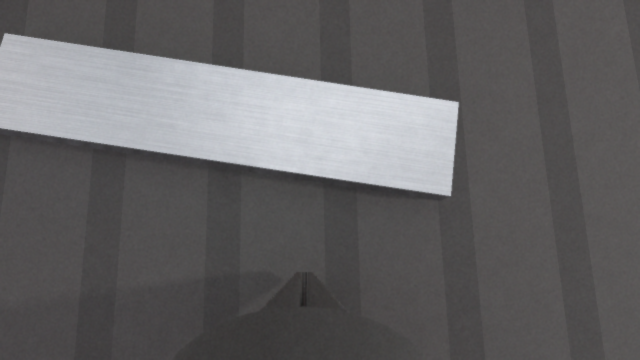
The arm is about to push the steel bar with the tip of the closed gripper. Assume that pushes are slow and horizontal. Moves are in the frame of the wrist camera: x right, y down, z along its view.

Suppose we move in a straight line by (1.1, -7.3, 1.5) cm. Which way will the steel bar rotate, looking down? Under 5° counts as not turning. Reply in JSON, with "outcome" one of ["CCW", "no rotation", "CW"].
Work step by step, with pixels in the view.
The push goes from (304, 276) to (331, 95).
In the view, it goes mostly up.
The center of mass is at (225, 118).
The push's line passes right of the center of mass.
Pushing up, right of the center of mass, turns it counterclockwise.
Answer: {"outcome": "CCW"}
